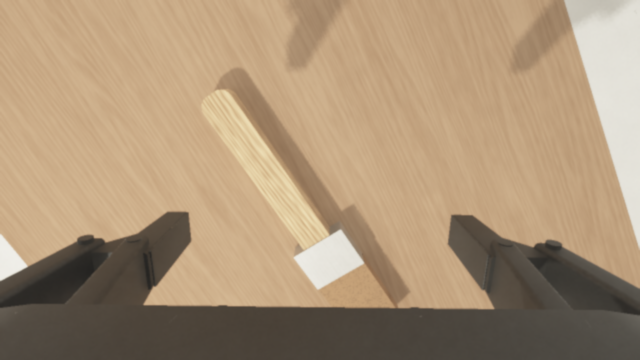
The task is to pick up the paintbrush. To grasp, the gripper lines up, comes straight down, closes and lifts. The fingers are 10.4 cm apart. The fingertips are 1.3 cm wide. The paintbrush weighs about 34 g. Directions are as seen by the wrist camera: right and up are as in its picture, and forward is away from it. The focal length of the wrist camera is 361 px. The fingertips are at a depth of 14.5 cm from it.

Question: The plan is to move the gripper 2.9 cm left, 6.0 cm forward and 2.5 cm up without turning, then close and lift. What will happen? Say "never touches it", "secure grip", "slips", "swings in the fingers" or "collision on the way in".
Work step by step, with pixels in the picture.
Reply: Open fingertips: [178, 169] and [361, 171]
Their height above the table: 0.7 cm
Way in: clear.
The fingers overlap it by 0.5 cm from their tips.
Width at the pads: 2.8 cm
Once gripped, the pads press on it head-on.
Weight: about 34 g
Center of mass: [313, 233], 4.8 cm horizontally from the middle of where it's gripped
The pads can hold that.
Answer: secure grip

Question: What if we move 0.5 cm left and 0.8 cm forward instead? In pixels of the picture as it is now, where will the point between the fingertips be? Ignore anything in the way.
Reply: [308, 225]

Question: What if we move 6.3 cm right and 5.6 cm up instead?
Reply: [476, 89]

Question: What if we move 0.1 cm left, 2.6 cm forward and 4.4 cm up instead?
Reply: [317, 127]

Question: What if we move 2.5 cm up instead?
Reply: [319, 165]
